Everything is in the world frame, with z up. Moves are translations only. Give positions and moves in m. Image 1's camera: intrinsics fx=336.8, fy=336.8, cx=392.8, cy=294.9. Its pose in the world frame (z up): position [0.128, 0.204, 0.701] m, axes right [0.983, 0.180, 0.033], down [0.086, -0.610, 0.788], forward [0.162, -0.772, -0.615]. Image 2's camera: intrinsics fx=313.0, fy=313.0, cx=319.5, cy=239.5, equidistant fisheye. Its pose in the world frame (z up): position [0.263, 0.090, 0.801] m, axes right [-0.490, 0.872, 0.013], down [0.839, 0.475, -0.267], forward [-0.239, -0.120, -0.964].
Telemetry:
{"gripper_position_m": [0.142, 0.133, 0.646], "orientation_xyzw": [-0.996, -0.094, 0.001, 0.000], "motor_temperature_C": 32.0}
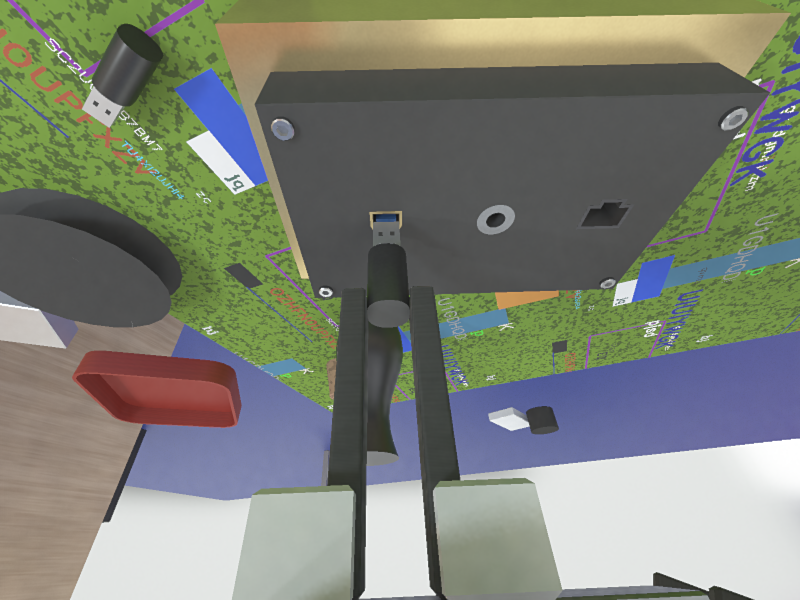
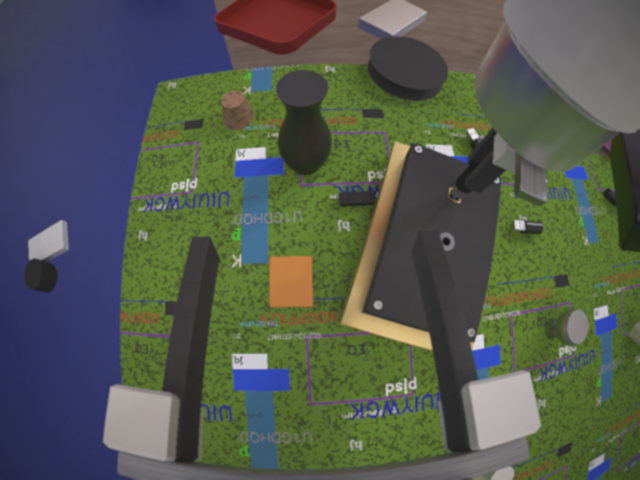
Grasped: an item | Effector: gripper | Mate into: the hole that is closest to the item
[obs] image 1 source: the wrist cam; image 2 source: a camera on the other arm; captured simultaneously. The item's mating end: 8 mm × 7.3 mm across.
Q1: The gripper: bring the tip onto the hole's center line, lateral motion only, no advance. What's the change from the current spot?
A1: [0.000, 0.000, 0.000]

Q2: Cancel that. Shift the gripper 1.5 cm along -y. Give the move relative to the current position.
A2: [0.000, -0.015, 0.000]
